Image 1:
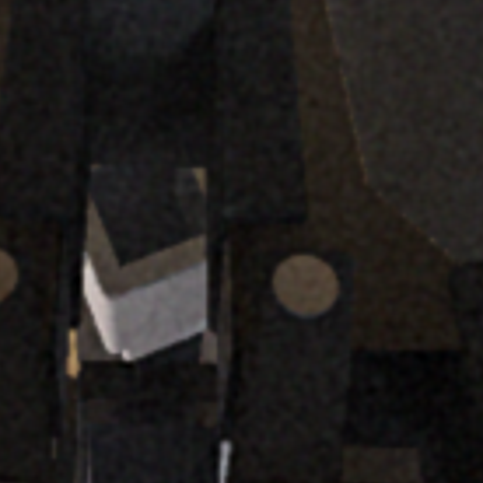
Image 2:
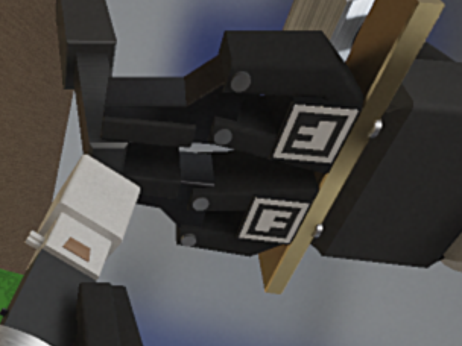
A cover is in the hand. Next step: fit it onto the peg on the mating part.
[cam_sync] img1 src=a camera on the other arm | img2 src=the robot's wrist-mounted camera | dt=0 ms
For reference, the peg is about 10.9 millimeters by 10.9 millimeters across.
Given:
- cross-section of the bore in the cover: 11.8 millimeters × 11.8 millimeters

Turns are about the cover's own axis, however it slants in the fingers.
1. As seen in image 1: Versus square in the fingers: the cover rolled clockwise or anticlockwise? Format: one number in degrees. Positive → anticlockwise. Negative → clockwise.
+23
